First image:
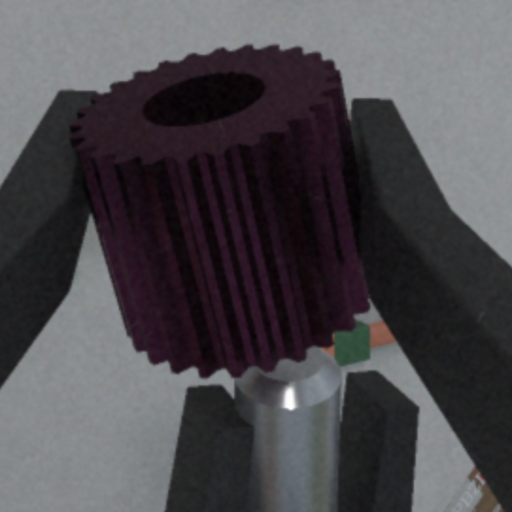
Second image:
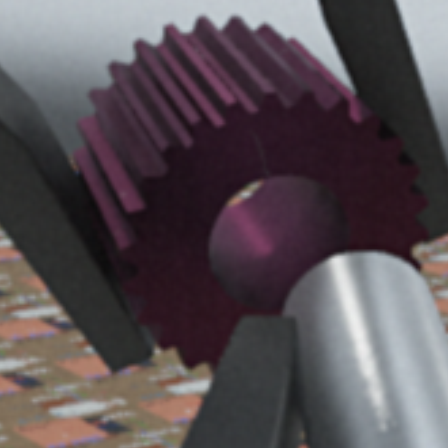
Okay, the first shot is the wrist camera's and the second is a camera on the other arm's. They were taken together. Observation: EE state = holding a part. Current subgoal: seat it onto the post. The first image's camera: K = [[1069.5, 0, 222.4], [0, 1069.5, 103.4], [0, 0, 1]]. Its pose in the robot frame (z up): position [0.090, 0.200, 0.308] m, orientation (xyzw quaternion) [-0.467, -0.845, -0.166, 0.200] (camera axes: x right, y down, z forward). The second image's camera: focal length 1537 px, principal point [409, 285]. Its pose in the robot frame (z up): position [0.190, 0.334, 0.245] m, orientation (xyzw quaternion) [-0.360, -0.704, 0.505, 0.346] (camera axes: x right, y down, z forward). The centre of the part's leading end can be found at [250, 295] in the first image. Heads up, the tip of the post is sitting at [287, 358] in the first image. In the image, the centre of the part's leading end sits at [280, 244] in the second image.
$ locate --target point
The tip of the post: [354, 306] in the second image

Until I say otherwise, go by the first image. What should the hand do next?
Swing the part's tail end 11° right, pivoting on its leading end. Move the part 4.1 mm right and 2.5 mm to the far side. Then guide it straight on.
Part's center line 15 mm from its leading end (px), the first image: [220, 171]
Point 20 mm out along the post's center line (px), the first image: [289, 199]
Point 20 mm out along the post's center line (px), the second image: [320, 192]
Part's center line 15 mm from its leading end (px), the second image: [234, 180]
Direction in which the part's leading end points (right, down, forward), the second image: [0.35, 0.41, -0.84]
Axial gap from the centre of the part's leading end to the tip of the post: 9.8 mm
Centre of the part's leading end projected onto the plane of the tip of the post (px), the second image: [294, 304]
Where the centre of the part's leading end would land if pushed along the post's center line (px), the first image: [250, 372]

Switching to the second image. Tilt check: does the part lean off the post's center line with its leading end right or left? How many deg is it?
11° right

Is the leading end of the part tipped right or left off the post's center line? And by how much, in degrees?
11° right
